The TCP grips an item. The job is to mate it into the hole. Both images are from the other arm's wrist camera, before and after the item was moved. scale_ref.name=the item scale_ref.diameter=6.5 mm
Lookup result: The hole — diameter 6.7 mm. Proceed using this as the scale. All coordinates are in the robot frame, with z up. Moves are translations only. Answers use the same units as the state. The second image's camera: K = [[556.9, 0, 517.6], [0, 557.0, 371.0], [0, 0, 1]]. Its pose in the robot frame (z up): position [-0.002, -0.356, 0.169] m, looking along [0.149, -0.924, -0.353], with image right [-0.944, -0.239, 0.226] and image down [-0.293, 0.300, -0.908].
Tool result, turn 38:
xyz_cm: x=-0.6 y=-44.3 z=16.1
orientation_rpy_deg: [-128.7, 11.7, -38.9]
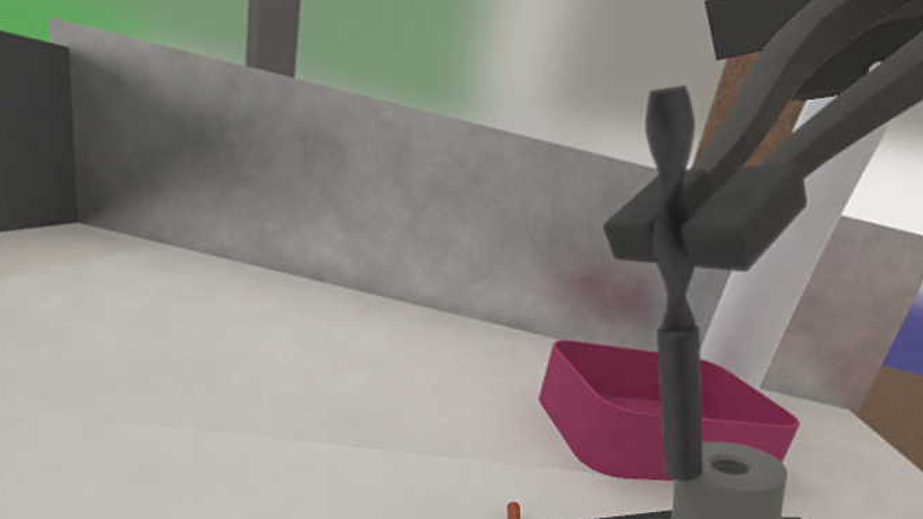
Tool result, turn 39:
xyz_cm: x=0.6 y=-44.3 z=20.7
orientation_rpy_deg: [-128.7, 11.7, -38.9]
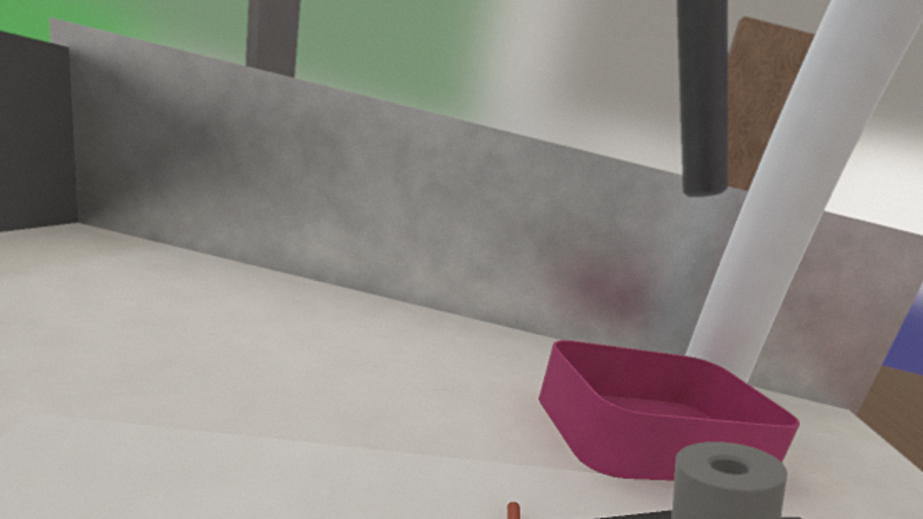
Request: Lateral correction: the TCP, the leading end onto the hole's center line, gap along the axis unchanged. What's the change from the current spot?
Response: x=-0.8 y=-0.7 z=0.2
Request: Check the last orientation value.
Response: [-128.7, 11.7, -38.9]
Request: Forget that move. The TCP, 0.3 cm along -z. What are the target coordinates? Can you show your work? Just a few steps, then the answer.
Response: Now at x=0.6 y=-44.3 z=20.7
Move by x=0.0 y=0.0 z=-0.3
x: 0.6 + 0.0 = 0.6
y: -44.3 + 0.0 = -44.3
z: 20.7 - 0.3 = 20.4
Final answer: x=0.6 y=-44.3 z=20.4
